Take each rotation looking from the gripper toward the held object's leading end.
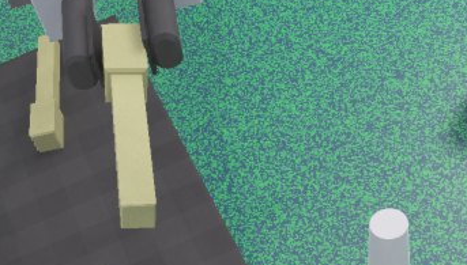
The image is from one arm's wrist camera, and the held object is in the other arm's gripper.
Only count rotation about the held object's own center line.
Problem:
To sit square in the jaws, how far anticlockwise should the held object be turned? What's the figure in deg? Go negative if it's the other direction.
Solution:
-16
